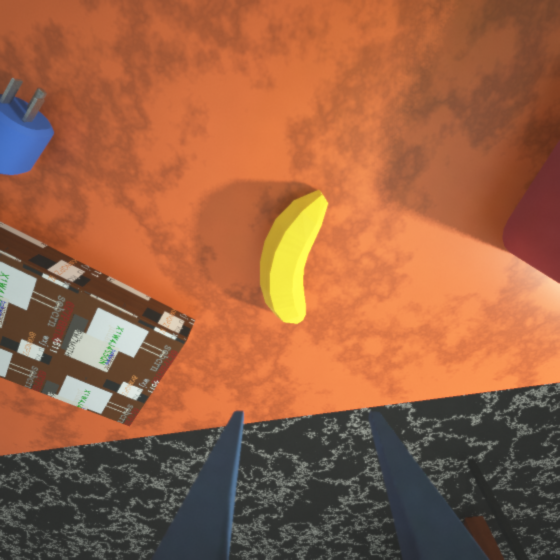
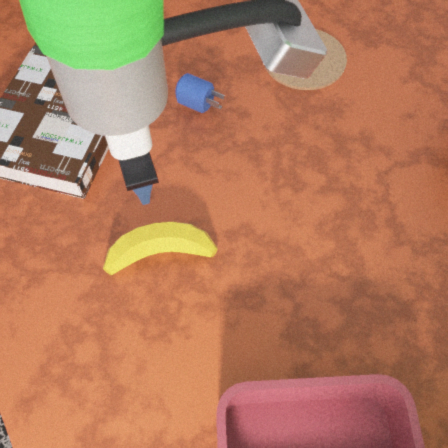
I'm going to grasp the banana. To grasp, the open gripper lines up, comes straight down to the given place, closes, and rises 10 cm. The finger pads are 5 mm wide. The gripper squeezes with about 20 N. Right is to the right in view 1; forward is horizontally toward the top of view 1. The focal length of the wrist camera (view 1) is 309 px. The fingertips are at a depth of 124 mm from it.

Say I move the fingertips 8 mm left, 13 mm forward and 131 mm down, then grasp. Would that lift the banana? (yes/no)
yes
